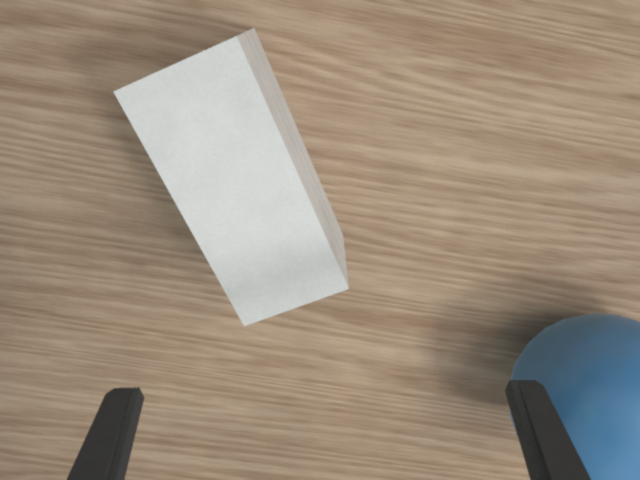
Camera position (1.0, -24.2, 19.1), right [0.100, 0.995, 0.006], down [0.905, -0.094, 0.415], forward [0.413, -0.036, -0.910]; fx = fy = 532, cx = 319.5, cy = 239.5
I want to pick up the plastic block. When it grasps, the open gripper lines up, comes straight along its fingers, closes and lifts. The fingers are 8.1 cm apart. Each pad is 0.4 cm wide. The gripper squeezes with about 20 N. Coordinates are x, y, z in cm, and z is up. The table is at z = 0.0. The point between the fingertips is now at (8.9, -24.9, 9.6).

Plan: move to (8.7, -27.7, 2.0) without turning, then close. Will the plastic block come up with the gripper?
Yes.
